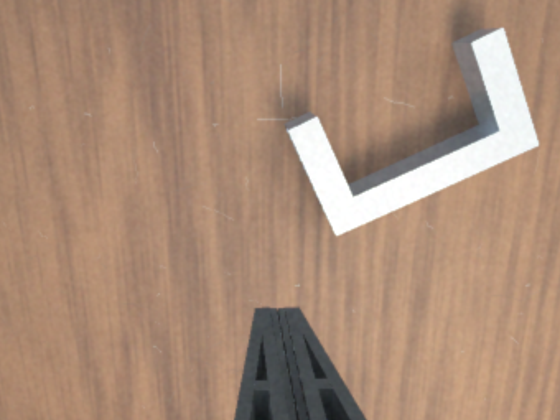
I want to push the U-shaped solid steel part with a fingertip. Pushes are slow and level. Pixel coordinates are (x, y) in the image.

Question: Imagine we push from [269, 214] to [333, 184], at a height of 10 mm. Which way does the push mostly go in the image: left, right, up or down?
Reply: right

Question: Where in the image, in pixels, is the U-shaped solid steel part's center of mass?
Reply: [413, 149]

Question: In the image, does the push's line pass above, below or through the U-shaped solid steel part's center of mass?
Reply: Through it

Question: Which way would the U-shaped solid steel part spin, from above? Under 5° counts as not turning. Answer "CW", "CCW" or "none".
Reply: none
